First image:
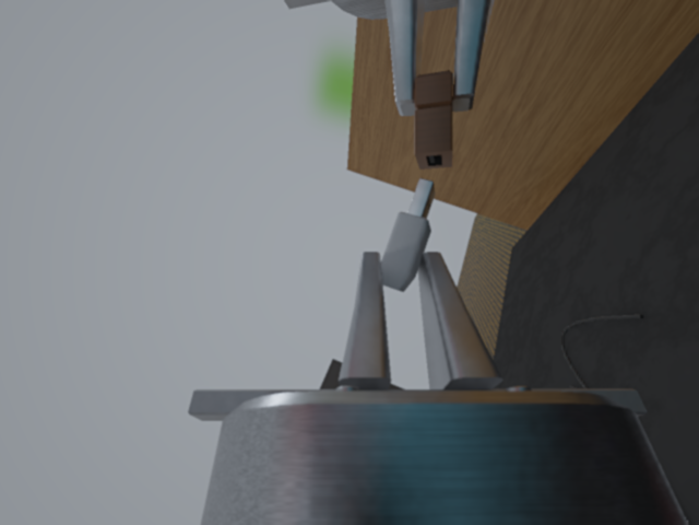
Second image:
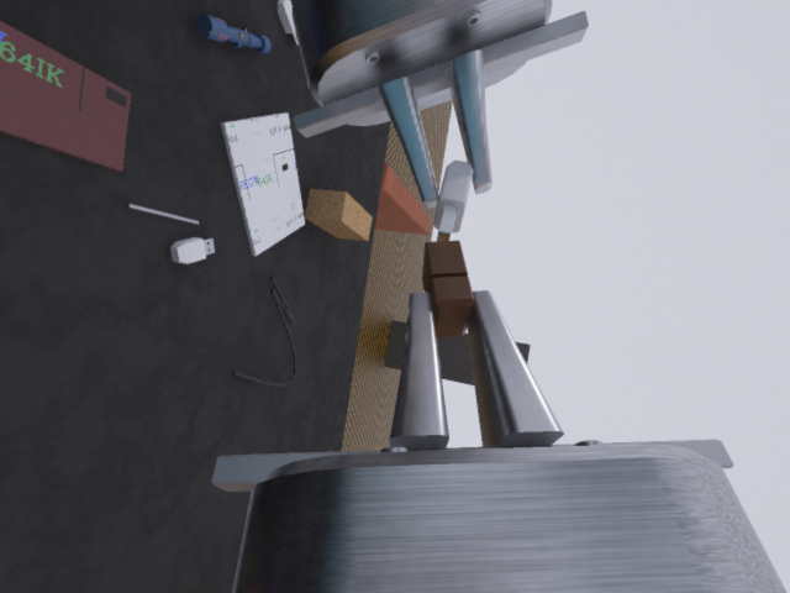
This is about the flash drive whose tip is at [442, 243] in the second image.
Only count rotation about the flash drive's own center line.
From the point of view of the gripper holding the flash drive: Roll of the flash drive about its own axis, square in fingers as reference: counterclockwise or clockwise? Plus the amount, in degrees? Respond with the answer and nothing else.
counterclockwise, 18.5 degrees
